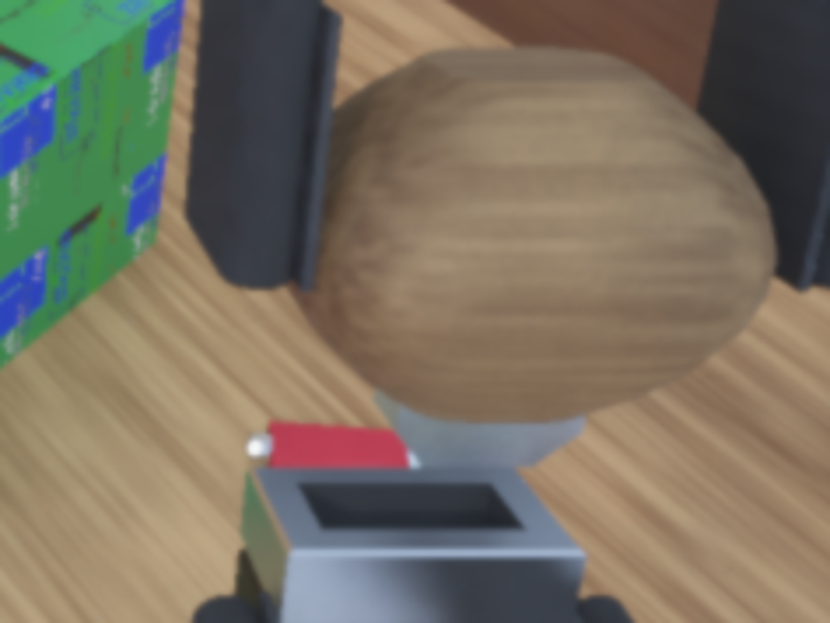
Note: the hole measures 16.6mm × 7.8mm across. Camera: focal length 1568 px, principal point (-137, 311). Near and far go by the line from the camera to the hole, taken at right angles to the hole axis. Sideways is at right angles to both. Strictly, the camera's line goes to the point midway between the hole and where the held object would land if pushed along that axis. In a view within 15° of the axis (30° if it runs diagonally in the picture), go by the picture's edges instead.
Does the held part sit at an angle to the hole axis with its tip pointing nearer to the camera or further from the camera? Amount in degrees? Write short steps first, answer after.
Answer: If it were straight, the held part would be seen about 65° from end-on
It's seen about 65° from end-on
Its rear end leans 65 - 65 = 0°
Answer: 0 deg
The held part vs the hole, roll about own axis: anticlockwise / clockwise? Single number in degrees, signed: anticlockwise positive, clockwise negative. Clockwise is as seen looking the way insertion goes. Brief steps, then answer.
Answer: Across its tip, its midline runs from (413, 455) to (524, 455)
Matched to the hole, that would run from (413, 455) to (524, 455)
So it's rolled about 0°
Answer: 0
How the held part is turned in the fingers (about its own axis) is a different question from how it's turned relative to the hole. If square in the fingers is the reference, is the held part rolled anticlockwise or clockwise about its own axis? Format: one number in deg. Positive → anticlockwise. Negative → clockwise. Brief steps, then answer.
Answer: Across its tip, its midline runs from (413, 455) to (524, 455)
Square in the fingers, that would run from (413, 455) to (524, 455)
So it's rolled about 0°
Answer: 0
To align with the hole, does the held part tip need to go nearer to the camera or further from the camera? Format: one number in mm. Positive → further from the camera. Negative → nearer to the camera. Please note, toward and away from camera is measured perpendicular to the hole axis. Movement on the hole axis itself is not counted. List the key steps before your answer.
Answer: Tip at (468, 455), hole at (408, 506)
Gap along the axis ≈ 4.6 mm
Pushed straight in, it lands at (460, 505)
Its miss has a component of 10.1 px further from the camera
Scale that way ≈ 5.55 px/mm
Offset = 10.1 / 5.55 = 1.8 mm
Answer: -1.8
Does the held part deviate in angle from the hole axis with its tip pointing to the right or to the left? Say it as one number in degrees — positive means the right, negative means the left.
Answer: 0
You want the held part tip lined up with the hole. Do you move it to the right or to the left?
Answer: Left
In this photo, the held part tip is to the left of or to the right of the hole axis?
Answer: Right
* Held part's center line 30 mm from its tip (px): (527, 97)
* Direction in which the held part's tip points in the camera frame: [0.00, 0.93, 0.38]
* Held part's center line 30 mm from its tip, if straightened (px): (527, 97)
